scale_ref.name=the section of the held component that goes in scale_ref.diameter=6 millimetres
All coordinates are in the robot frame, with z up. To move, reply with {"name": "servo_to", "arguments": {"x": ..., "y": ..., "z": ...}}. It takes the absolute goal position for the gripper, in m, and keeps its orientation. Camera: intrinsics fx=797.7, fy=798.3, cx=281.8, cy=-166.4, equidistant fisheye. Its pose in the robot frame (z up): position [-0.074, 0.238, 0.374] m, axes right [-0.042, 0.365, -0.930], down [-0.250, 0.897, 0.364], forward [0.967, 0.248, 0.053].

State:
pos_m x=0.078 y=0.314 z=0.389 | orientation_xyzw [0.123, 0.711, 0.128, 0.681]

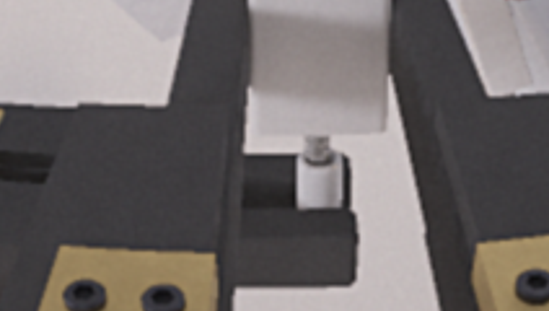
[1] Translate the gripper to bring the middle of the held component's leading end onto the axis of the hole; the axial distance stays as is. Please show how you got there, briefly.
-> Now at x=0.078 y=0.314 z=0.389
Move by x=-0.002 y=0.000 z=0.000
x: 0.078 - 0.002 = 0.076
y: 0.314 + 0.000 = 0.314
z: 0.389 + 0.000 = 0.389
Answer: {"name": "servo_to", "arguments": {"x": 0.076, "y": 0.314, "z": 0.389}}
